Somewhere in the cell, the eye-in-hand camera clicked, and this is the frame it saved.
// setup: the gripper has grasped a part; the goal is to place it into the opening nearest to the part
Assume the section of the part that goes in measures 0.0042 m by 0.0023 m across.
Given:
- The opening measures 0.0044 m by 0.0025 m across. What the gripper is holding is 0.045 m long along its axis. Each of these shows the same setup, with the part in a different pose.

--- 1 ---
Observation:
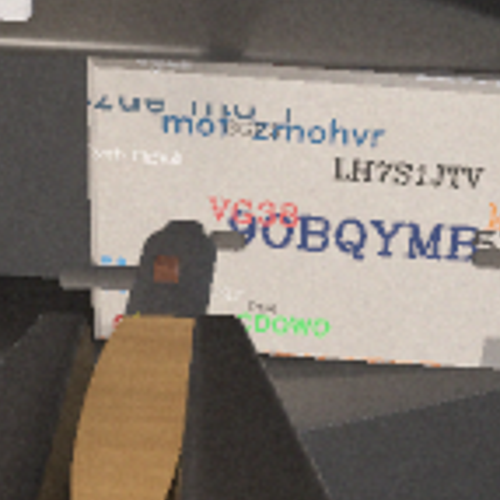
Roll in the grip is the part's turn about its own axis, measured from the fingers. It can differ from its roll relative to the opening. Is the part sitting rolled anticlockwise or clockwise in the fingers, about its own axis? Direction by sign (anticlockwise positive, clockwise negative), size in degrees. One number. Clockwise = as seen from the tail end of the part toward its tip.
0.0
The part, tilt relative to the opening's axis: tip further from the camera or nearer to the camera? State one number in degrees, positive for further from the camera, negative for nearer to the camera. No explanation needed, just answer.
1.6
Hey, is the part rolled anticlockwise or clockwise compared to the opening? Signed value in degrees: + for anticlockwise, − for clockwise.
2.4
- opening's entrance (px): [227, 241]
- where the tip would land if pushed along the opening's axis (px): [198, 186]

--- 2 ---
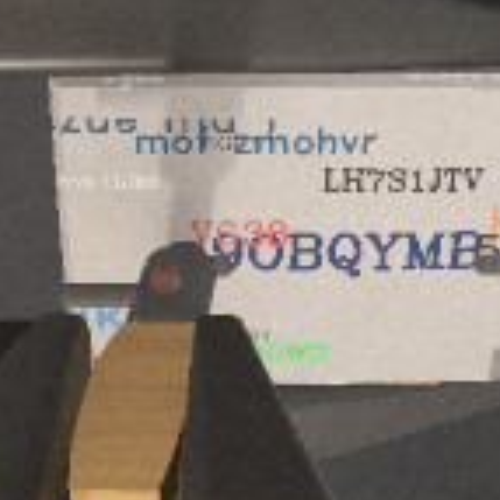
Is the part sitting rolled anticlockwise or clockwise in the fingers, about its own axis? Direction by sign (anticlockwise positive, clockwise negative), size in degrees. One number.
2.4
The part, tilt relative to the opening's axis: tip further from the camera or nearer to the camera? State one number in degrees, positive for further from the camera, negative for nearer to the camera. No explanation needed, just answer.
4.6
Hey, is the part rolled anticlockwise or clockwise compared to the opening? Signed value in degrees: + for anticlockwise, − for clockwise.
2.5
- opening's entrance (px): [212, 266]
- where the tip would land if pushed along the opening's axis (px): [185, 248]

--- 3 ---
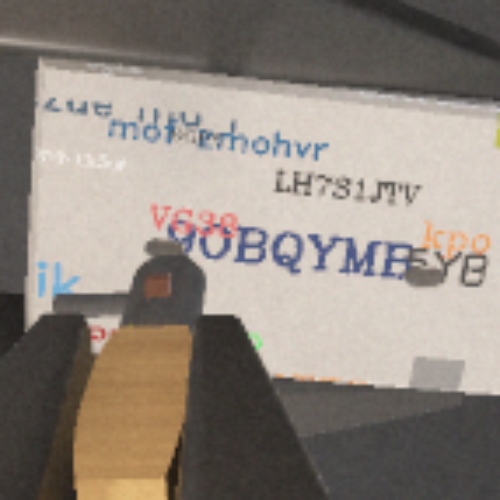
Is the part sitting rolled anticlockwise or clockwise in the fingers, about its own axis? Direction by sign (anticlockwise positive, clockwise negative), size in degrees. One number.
2.9
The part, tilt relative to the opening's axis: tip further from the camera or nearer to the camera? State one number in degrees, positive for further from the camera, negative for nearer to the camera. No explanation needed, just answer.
4.5
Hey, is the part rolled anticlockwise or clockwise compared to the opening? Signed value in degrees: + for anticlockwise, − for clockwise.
9.7
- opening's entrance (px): [164, 250]
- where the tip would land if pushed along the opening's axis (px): [180, 224]

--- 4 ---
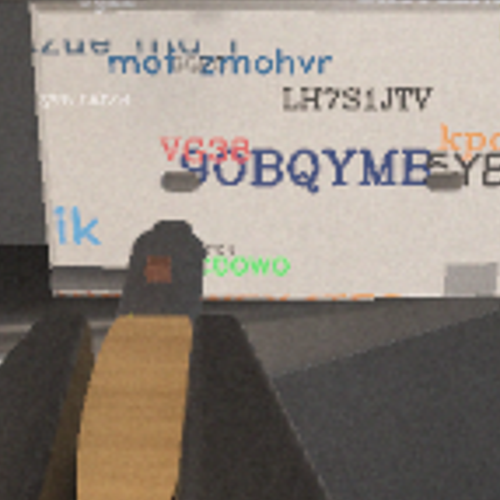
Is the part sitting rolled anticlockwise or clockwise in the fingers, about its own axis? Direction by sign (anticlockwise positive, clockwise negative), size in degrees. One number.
0.0
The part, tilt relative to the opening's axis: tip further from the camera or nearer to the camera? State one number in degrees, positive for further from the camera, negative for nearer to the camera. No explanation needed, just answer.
0.0
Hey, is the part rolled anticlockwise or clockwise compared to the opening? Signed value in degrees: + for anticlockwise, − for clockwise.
0.0
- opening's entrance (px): [180, 182]
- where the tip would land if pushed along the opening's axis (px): [180, 182]

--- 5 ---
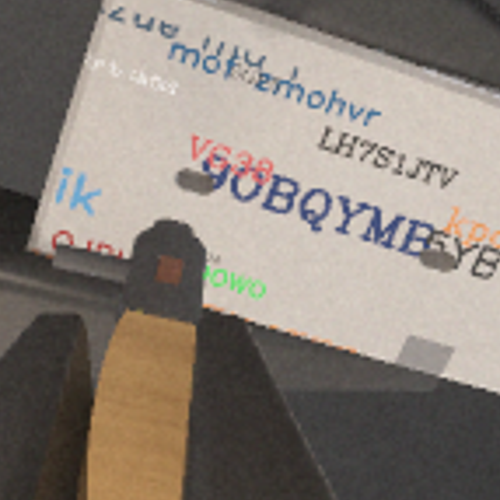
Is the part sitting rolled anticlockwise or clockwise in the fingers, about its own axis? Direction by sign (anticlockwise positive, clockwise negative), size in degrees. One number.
-13.9
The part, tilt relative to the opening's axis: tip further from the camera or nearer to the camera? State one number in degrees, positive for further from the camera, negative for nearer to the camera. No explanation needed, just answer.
-0.2
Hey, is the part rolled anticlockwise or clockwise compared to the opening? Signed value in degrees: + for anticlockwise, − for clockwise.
5.8
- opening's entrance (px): [194, 182]
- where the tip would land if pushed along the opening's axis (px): [181, 181]

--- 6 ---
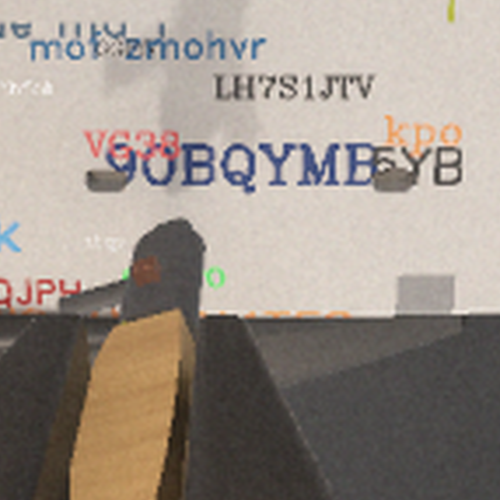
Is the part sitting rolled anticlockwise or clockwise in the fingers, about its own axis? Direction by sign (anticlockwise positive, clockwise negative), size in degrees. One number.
19.0
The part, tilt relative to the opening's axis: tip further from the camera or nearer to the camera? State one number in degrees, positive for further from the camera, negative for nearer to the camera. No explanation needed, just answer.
-7.7
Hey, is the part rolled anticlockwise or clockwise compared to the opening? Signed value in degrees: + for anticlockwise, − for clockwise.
19.0
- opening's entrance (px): [105, 180]
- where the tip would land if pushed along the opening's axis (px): [174, 221]

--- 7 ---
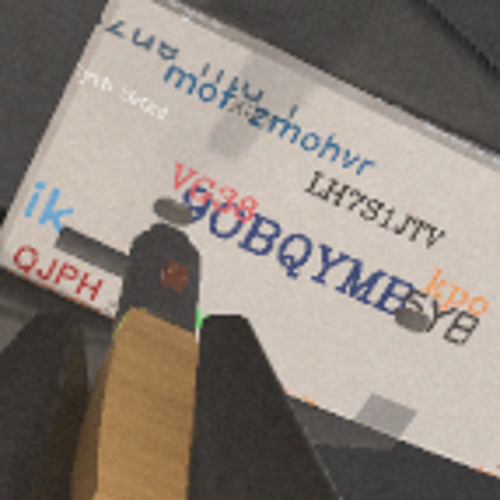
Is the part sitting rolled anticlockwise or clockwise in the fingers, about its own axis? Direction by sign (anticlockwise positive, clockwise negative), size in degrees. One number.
-27.3
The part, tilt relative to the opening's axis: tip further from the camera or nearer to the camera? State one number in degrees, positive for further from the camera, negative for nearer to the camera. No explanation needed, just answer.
-0.2
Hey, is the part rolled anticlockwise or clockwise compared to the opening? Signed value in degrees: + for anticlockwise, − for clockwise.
0.0
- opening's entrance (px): [173, 212]
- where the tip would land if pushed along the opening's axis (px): [172, 212]

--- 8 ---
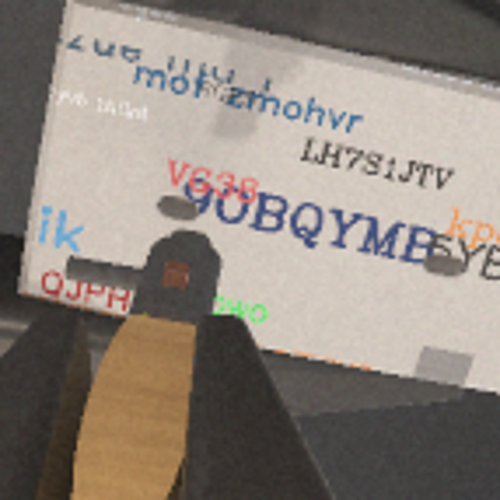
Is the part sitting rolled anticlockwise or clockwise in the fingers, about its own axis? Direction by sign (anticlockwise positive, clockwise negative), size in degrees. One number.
-8.5
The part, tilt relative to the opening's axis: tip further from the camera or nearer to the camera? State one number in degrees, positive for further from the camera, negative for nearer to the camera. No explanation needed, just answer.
1.1
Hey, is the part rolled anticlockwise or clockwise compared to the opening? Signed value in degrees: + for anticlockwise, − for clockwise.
4.6
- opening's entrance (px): [178, 208]
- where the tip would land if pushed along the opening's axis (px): [195, 214]
